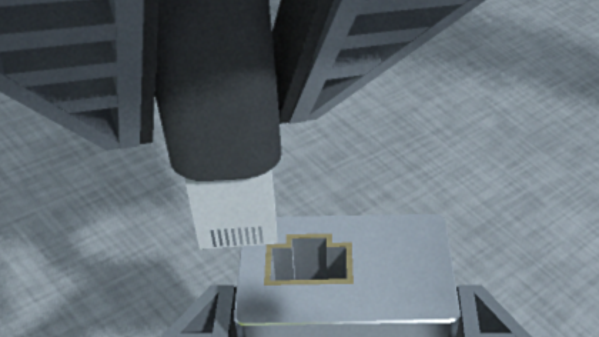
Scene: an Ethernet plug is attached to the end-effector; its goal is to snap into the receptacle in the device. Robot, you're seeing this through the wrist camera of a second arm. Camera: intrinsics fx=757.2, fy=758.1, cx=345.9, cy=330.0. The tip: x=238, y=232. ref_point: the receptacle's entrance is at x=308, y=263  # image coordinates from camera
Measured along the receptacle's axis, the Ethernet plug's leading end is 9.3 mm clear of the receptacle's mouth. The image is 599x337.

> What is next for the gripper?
Twist the Ethernet plug 4° clockwise, as seen from its back end. Move the Ethernet plug 0.010 m right and 0.001 m farther from the camera. Then guide it straight in.

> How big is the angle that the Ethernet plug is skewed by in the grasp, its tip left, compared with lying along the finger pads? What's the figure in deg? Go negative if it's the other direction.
-6
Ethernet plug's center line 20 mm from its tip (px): x=221, y=121
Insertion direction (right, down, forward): [0.00, 0.63, 0.78]
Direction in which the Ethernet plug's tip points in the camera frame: [0.00, 0.63, 0.78]
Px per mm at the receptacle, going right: 6.1
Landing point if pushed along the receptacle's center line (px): x=245, y=274
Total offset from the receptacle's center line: 0.011 m
